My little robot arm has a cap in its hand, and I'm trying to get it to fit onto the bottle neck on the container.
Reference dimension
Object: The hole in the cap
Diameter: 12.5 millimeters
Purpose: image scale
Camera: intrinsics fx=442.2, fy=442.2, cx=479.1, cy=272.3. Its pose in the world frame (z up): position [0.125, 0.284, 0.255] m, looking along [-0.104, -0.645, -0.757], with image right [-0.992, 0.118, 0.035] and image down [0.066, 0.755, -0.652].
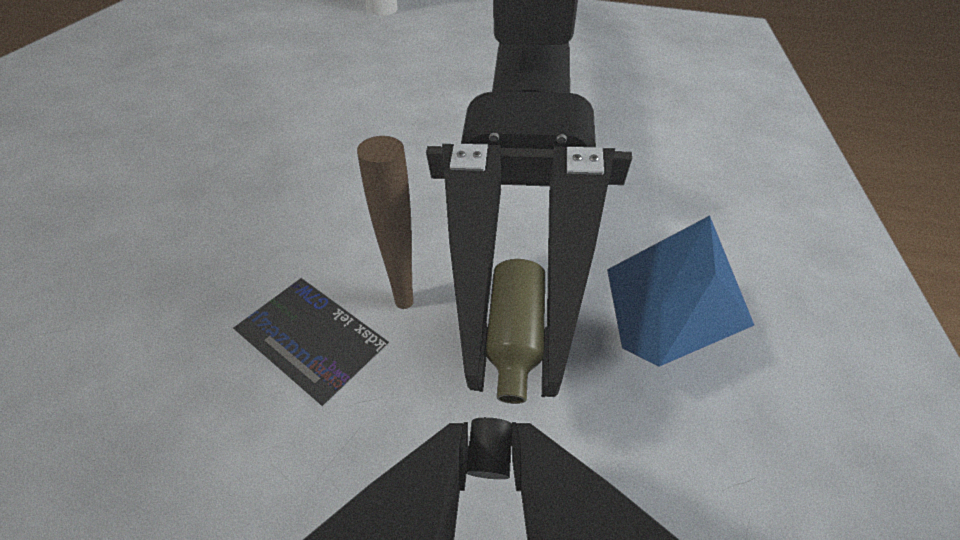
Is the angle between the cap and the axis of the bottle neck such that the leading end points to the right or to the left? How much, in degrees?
0 degrees
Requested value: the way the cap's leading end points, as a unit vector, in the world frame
[-0.21, -0.97, 0.15]
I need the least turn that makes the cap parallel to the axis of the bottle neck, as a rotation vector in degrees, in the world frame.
[0, 0, 0]
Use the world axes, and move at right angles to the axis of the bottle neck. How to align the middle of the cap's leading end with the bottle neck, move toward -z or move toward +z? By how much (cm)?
0.1 cm -z
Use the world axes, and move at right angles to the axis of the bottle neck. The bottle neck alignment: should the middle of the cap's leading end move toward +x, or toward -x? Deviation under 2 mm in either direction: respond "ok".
-x
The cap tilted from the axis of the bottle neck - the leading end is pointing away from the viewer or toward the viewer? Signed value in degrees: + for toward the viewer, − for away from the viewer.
0
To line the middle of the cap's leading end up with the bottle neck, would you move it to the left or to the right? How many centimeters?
0.7 cm right
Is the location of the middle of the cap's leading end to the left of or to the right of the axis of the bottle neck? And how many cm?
0.7 cm left
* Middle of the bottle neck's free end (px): (511, 399)
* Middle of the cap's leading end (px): (492, 422)
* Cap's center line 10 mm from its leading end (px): (489, 451)
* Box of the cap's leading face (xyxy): [471, 417, 512, 428]
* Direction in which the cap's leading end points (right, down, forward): [0.10, -0.84, 0.53]
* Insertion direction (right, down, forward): [0.10, -0.84, 0.53]
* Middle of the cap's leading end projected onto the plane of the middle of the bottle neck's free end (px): (494, 396)
